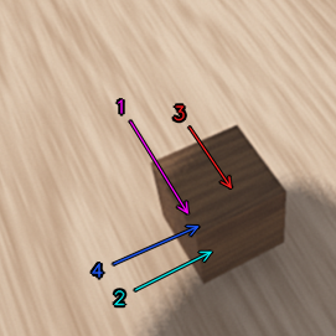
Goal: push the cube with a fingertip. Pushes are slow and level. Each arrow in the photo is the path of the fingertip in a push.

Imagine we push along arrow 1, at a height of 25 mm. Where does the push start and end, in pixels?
From (130, 121) to (187, 212)

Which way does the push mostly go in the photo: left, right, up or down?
down

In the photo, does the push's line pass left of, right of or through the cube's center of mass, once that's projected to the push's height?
Left of it

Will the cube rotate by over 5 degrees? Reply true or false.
true
